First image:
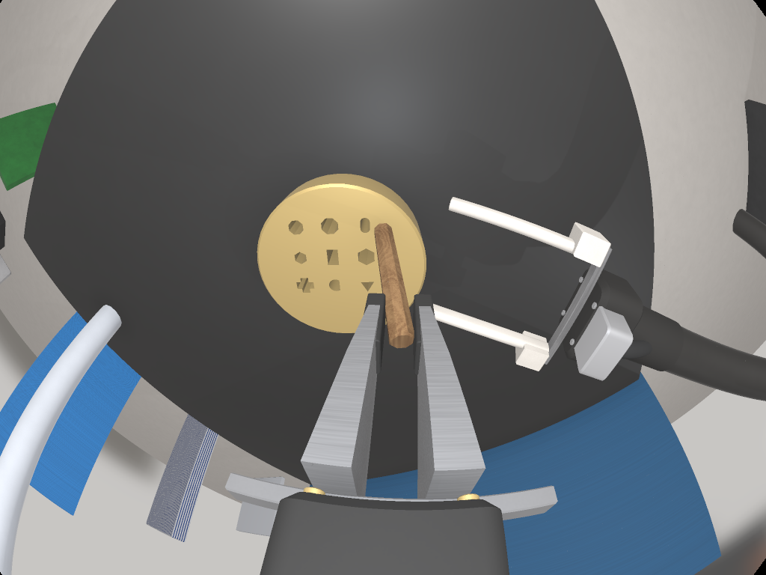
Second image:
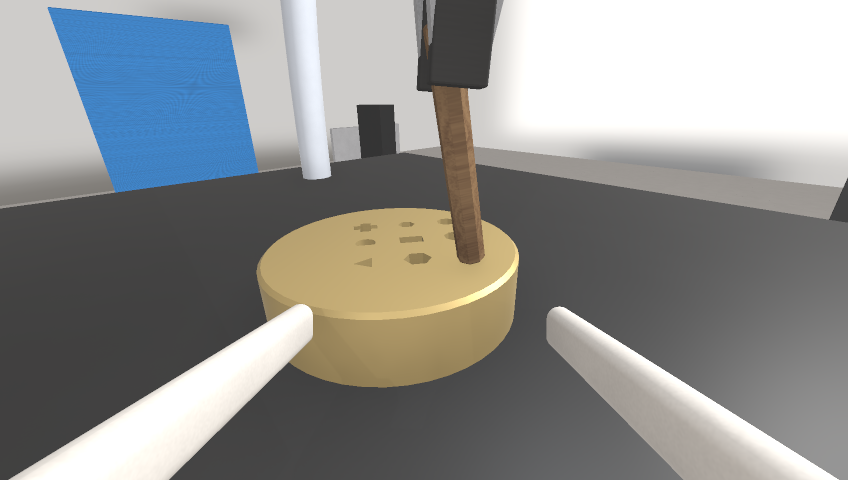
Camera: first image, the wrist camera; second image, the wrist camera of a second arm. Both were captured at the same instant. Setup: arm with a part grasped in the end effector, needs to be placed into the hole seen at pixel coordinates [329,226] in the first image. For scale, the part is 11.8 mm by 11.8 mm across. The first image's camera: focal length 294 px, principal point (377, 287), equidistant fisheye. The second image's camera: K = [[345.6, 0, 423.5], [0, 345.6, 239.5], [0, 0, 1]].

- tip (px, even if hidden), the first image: (382, 229)
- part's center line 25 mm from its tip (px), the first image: (386, 251)
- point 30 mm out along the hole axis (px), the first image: (321, 244)
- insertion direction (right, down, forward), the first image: [0.02, -0.56, 0.83]
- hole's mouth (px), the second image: (455, 235)
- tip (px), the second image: (471, 257)
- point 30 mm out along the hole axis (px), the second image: (456, 183)
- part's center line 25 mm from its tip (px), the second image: (464, 208)
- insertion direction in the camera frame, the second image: [0.02, 0.93, 0.38]
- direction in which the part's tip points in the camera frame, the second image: [0.17, 0.86, 0.49]
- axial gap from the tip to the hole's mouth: 3.8 mm
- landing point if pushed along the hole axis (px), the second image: (470, 265)
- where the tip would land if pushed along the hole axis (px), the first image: (382, 227)

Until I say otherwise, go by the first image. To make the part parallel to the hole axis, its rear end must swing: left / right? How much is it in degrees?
8° left

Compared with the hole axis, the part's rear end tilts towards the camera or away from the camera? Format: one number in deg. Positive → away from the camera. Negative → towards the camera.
8

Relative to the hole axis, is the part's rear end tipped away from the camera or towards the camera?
away

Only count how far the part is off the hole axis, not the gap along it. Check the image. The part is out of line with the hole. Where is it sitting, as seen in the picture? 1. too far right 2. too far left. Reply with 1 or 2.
1

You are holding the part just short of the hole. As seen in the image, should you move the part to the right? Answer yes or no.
No

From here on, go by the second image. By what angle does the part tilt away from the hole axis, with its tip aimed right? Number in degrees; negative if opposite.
8

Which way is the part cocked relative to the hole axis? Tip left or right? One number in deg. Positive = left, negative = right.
-8
